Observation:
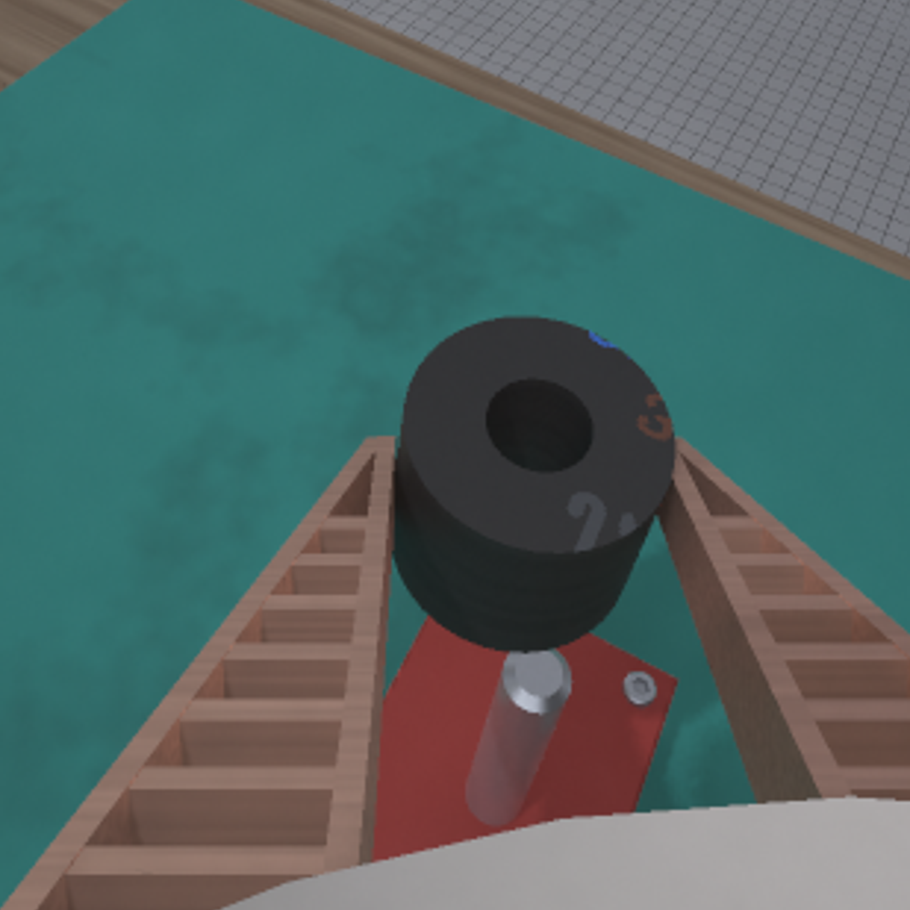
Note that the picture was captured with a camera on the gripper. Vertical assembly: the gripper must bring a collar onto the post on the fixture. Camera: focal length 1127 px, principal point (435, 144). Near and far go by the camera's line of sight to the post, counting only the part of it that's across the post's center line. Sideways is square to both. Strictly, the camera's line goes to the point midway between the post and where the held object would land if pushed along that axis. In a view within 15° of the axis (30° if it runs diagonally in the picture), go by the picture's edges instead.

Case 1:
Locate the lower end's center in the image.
(509, 531)
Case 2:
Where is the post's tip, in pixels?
(539, 672)
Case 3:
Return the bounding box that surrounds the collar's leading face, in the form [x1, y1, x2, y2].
[389, 428, 630, 653]
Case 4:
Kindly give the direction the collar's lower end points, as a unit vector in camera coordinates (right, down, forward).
[-0.09, 0.74, 0.67]
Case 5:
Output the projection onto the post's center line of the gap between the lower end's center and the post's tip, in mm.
33.8 mm
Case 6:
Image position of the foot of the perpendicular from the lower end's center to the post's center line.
(588, 539)
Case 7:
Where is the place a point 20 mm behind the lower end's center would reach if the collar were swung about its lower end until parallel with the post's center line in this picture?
(539, 425)
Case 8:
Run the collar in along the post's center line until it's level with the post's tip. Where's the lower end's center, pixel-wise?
(473, 666)
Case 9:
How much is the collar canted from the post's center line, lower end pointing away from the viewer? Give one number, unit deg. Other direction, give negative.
0
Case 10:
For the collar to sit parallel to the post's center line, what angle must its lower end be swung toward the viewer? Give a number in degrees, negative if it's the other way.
0
